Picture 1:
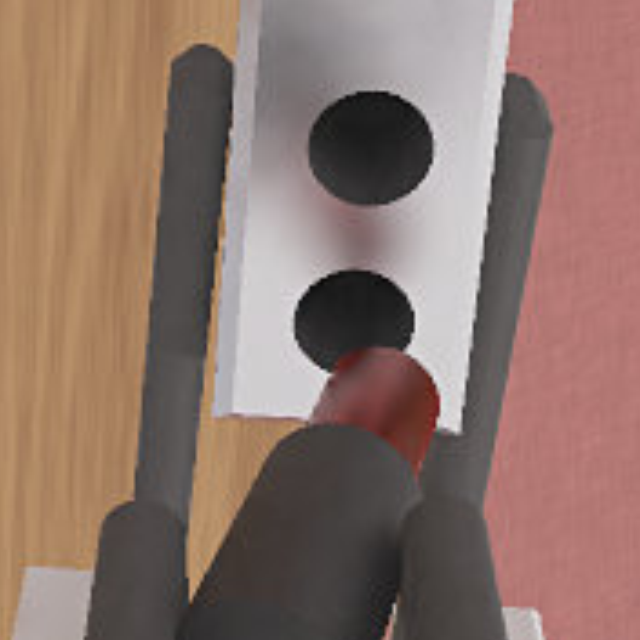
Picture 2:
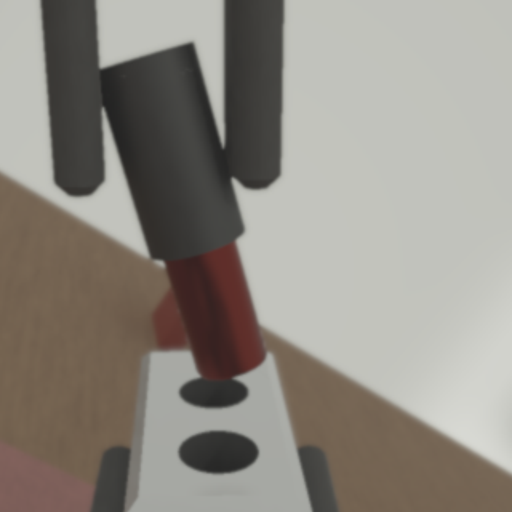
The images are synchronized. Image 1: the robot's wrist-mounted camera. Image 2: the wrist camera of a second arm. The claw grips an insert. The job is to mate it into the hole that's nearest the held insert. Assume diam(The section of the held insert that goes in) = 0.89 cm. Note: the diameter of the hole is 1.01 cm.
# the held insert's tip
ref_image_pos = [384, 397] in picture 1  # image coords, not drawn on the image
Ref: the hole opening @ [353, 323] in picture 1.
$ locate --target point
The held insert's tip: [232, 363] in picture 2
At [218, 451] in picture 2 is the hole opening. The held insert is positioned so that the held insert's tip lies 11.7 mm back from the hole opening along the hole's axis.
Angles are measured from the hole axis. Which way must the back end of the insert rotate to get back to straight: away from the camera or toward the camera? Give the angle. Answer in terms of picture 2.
Toward the camera, 3°

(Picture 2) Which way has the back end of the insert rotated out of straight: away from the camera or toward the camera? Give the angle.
Away from the camera, 3°

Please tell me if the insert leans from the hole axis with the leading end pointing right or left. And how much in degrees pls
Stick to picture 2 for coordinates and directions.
right, 15°

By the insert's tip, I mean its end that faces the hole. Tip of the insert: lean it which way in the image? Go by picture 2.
Left

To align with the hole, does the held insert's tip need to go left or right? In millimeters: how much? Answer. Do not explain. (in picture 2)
left, 1.8 mm
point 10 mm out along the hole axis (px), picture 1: [359, 389]
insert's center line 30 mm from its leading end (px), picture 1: [289, 618]
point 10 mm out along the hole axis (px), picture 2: [217, 379]
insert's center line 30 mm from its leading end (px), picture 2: [161, 121]
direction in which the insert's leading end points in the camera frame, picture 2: [0.27, 0.93, 0.25]
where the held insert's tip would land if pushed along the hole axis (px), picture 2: [232, 448]
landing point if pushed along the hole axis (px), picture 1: [376, 319]
